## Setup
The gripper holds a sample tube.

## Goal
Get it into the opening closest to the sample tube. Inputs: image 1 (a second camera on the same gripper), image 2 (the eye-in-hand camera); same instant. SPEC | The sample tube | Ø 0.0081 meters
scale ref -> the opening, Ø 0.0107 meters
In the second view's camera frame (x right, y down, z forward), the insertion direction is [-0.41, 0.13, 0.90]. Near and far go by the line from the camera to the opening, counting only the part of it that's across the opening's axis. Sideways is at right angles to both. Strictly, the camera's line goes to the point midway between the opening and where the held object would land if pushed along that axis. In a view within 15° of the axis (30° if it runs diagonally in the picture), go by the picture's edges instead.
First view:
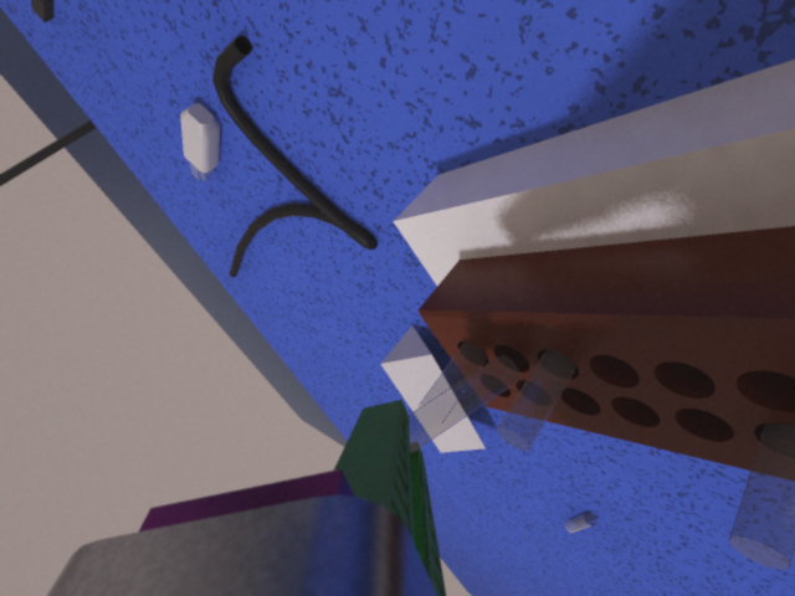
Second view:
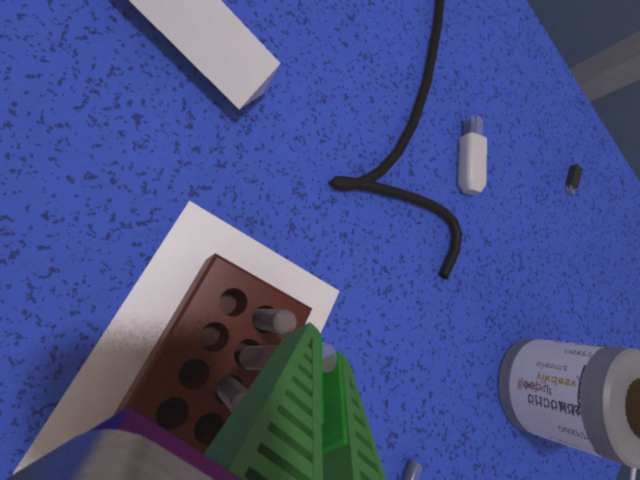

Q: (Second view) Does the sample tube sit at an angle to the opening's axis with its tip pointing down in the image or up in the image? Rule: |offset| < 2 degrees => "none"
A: down

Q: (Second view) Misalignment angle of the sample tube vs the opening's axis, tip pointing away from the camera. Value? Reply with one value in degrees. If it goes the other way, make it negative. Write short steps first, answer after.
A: Tip at (247, 357)
30 mm back along its center line: (302, 357)
If it were straight, that would be at (273, 371)
The difference has a component of 22.3 px away from the camera
At about 3.05 px/mm, that's 22.3 / 3.05 = 7.3 mm
Its rear end leans asin(7.3 / 30) = 14° that way, so its tip points toward the camera
Answer: -14
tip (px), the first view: (510, 367)
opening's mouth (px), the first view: (511, 358)
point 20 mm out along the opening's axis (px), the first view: (473, 417)
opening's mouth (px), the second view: (247, 353)
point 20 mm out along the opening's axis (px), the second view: (263, 361)
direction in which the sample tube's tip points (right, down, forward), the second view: [-0.69, 0.20, 0.70]
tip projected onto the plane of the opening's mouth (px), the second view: (246, 356)
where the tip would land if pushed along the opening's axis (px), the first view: (515, 359)

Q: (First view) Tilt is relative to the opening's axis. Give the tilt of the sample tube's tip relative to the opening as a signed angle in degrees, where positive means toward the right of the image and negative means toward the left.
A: +20°

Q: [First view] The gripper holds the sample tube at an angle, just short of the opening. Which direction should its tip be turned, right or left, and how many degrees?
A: Left, 20 degrees

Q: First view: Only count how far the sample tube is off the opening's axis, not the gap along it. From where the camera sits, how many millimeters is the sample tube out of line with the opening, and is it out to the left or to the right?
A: 1.0 mm, to the right

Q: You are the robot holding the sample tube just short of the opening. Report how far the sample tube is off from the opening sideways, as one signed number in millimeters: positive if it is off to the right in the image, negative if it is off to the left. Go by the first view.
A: +1.0 mm
